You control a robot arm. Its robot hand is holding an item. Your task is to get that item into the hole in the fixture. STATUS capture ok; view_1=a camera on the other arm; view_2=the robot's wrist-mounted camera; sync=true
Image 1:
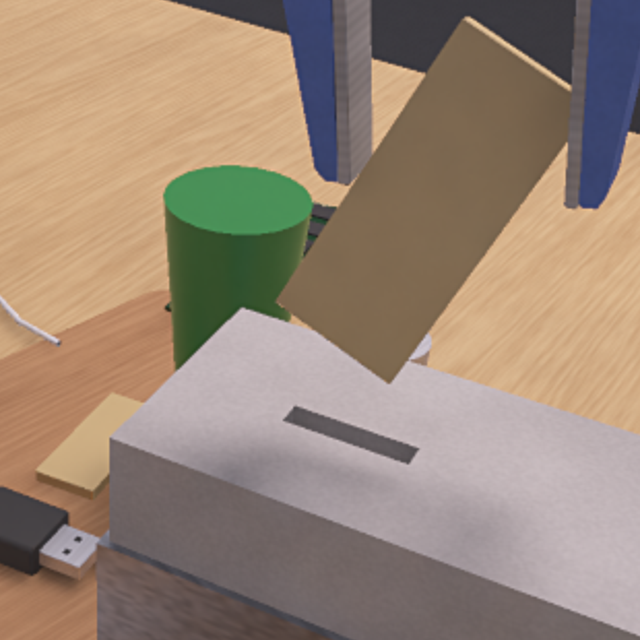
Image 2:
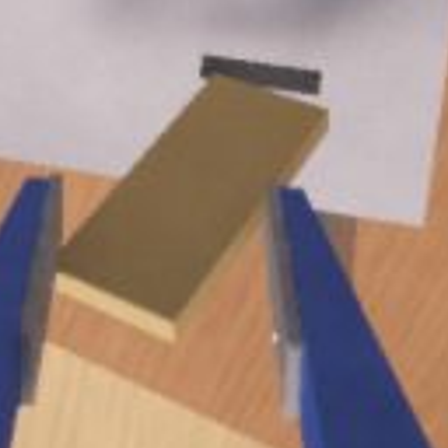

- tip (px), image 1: [335, 340]
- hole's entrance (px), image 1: [350, 434]
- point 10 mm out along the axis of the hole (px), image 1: [358, 375]
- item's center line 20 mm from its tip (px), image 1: [421, 216]
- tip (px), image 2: [271, 99]
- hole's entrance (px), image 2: [260, 75]
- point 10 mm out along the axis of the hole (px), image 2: [254, 100]
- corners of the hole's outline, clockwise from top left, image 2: [201, 53], [322, 71], [319, 96], [199, 78]
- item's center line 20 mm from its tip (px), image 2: [202, 186]
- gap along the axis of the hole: 16.7 mm
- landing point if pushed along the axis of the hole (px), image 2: [278, 56]
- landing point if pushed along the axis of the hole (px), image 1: [323, 441]
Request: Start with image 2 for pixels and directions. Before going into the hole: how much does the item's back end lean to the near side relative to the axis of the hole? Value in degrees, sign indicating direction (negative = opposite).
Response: -20
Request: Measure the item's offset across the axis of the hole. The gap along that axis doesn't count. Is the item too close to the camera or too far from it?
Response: Too close
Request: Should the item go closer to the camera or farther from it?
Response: Farther
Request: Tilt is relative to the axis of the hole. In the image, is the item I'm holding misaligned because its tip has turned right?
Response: Yes
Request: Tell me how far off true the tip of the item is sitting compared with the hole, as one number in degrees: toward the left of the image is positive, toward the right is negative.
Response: -20°
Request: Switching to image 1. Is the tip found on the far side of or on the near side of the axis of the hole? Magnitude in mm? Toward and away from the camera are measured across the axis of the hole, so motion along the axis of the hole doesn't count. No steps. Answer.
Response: 2.5 mm to the near side
